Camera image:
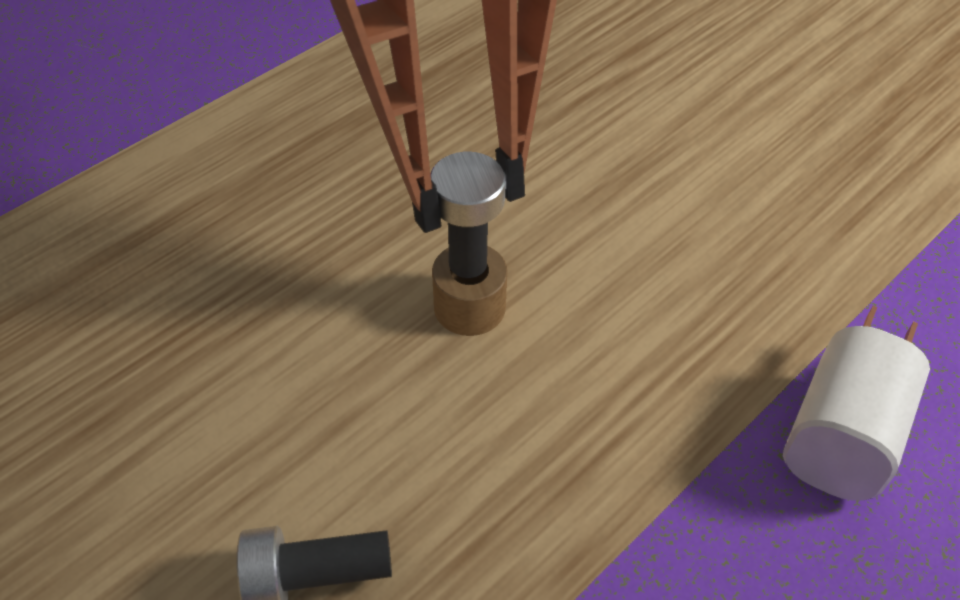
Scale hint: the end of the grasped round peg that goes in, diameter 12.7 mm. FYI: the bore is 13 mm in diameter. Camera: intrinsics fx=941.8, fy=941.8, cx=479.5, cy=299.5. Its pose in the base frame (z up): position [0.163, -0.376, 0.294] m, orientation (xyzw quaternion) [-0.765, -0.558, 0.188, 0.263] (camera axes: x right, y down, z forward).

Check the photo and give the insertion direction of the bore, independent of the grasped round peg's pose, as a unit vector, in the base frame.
[0.00, 0.00, -1.00]
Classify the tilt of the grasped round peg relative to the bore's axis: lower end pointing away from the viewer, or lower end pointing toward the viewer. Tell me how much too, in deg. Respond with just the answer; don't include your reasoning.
1° toward
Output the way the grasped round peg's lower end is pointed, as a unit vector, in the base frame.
[0.01, -0.01, -1.00]
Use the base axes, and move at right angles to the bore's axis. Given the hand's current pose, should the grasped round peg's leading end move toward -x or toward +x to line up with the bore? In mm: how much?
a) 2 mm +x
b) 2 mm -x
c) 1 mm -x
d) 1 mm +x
a
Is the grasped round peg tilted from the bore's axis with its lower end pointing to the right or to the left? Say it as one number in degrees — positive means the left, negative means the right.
0
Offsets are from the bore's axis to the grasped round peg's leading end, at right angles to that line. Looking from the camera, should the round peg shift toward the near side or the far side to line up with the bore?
Near side
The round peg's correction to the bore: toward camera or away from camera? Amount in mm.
Toward camera, 2 mm.
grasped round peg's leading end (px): x=467, y=263
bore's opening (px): x=469, y=270
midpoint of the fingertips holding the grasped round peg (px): x=470, y=208
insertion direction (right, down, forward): [-0.01, 0.61, 0.79]
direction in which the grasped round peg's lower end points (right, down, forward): [-0.01, 0.62, 0.79]
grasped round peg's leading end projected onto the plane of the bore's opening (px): x=467, y=266
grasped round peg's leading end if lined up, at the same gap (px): x=469, y=266
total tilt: 1°
